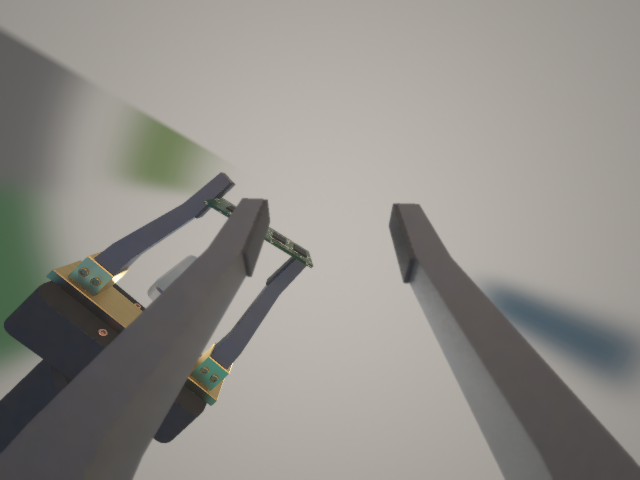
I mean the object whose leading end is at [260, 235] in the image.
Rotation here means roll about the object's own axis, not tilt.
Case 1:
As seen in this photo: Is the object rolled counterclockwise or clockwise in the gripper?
Counterclockwise
